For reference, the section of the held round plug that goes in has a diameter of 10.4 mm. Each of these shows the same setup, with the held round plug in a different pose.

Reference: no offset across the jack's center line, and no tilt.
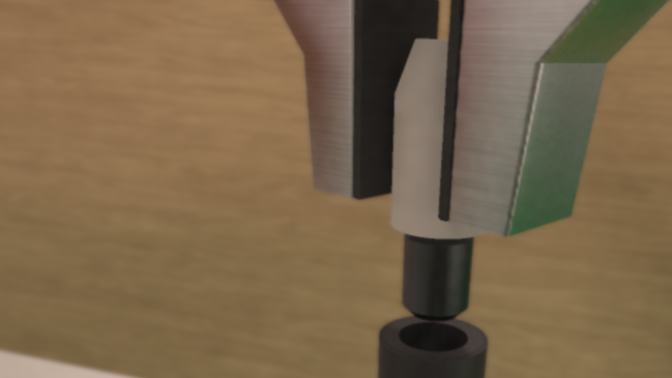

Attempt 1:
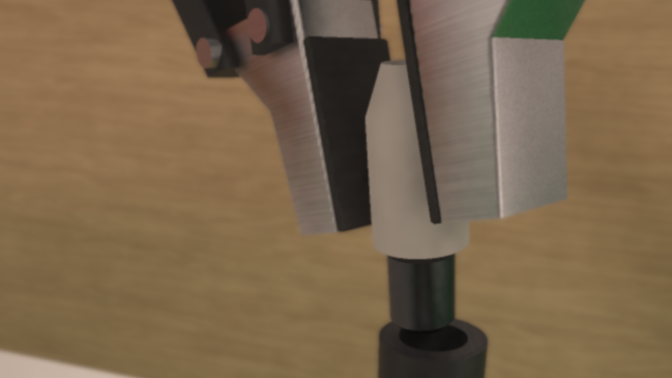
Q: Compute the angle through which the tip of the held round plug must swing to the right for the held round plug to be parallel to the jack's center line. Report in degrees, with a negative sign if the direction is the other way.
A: -4

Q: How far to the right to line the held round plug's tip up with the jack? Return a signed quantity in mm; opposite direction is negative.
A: 2

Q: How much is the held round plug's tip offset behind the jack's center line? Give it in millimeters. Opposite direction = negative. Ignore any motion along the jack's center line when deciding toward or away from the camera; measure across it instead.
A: 1

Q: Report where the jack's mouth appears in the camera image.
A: (433, 336)

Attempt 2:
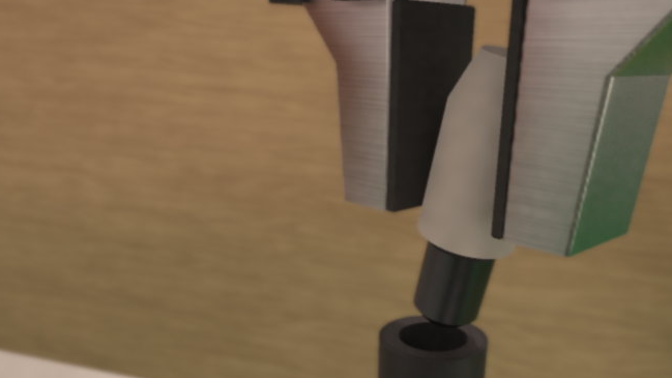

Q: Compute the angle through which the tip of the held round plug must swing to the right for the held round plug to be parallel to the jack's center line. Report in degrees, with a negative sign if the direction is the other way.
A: 10

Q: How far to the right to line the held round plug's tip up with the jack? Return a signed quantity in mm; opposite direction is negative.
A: -1

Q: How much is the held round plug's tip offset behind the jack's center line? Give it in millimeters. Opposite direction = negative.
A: 1

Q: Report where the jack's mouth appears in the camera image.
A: (433, 336)
